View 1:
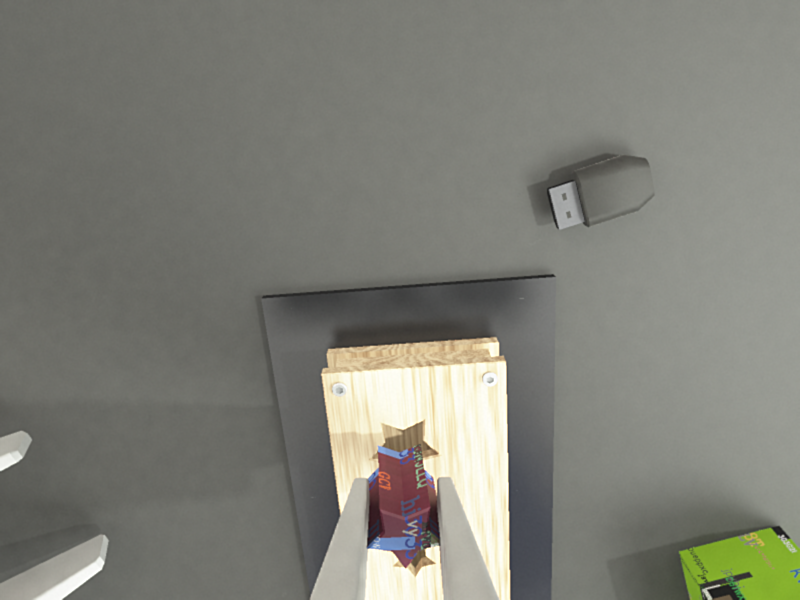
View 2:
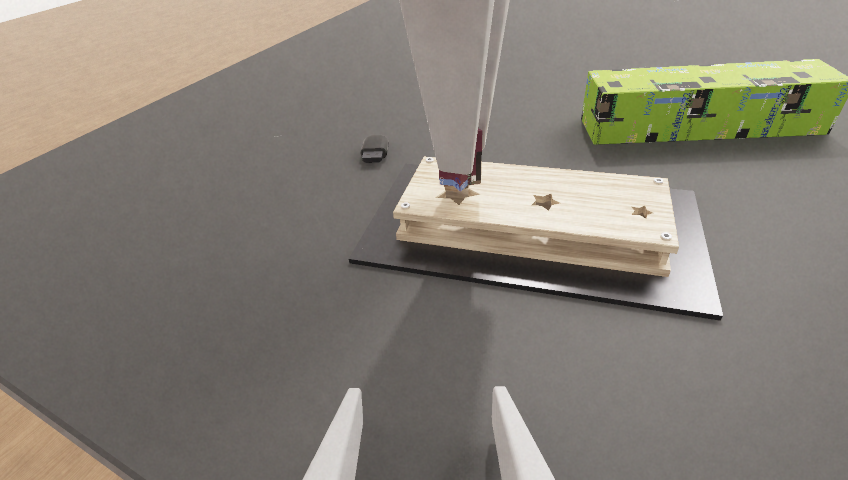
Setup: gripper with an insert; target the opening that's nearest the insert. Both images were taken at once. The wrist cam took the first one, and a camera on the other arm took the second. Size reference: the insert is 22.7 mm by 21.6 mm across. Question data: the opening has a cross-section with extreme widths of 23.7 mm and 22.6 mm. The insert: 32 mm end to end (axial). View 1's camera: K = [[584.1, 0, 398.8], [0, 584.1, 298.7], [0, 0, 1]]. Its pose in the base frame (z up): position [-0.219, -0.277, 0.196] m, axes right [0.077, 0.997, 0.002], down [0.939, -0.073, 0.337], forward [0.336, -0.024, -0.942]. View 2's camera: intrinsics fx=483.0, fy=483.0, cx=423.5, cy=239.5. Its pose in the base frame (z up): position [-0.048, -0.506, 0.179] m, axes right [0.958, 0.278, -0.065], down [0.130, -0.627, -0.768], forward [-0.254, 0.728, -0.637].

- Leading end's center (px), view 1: (399, 468)
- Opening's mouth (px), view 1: (404, 447)
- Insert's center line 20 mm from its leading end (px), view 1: (403, 508)
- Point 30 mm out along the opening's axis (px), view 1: (405, 506)
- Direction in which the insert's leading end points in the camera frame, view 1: [-0.05, -0.33, 0.94]
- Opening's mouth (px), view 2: (457, 191)
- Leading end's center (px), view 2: (460, 181)
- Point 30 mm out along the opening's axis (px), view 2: (456, 144)
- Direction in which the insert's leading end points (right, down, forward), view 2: [0.05, 0.80, 0.60]
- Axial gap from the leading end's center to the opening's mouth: 8.5 mm
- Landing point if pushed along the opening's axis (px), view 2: (460, 194)
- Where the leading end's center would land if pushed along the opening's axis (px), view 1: (399, 453)

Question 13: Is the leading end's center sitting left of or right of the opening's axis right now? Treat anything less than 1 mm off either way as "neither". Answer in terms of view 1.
Left

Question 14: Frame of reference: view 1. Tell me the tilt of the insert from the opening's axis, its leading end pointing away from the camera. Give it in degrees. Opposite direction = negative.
0.1

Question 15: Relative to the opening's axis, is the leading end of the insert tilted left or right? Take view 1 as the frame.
Left

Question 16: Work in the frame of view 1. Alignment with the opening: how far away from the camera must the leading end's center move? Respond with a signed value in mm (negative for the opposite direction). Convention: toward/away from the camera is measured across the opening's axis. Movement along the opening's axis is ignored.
-2.3

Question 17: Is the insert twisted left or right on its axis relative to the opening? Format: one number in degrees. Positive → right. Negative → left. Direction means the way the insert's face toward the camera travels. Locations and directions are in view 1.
3.7

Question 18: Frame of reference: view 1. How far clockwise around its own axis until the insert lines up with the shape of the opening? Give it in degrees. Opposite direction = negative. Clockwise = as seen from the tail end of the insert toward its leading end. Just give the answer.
-3.7
